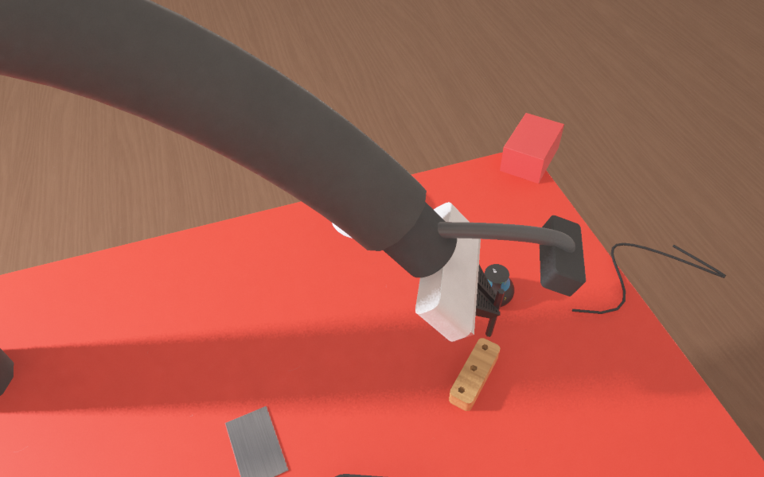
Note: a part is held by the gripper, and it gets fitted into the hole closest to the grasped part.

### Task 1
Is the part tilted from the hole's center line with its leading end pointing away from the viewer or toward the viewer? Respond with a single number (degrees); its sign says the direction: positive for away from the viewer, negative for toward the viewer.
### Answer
-1.8
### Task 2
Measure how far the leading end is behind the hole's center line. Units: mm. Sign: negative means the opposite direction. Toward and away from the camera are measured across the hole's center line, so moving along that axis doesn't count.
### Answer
6.8
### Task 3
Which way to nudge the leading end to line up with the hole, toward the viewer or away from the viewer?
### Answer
toward
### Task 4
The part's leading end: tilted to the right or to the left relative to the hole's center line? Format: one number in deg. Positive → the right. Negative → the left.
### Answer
-2.8
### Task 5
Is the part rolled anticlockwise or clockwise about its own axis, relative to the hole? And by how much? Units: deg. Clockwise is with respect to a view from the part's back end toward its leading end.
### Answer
Hard to tell from this view: probably between 15.0 deg anticlockwise and 56.0 deg anticlockwise. I'd look again from closer, or from another side.
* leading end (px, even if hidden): (488,334)
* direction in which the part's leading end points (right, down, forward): [-0.03, 0.67, 0.74]
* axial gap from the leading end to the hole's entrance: 14.6 mm
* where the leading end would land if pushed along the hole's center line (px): (487,341)
